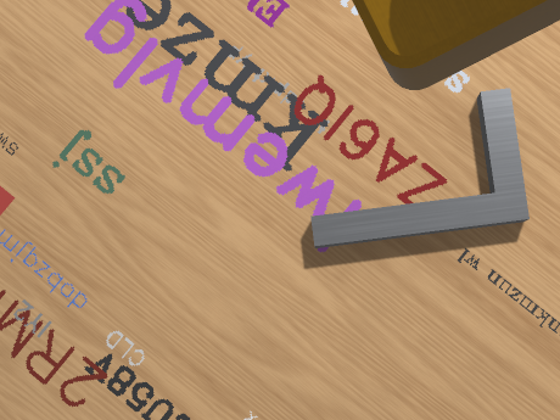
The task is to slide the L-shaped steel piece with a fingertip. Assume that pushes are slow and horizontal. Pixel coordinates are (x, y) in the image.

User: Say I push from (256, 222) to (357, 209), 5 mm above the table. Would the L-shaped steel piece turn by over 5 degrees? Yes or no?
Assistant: No

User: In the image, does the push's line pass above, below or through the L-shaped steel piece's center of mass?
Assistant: Through it

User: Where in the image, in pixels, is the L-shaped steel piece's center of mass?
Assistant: (445, 194)

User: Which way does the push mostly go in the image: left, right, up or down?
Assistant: right
